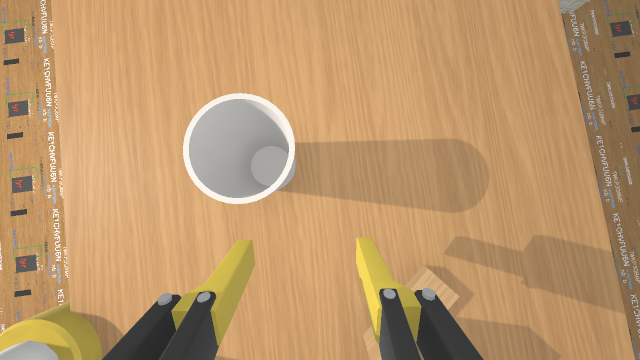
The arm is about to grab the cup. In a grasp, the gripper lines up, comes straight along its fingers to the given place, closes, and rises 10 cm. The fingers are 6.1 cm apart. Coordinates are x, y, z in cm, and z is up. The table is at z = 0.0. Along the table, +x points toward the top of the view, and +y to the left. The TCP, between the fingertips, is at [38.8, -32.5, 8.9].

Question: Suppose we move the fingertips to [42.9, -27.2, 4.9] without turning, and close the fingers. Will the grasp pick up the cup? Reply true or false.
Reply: false

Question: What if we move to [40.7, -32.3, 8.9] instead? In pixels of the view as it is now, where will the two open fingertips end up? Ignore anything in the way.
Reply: [251, 220] and [352, 218]

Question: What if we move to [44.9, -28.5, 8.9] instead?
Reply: [190, 150] and [290, 148]
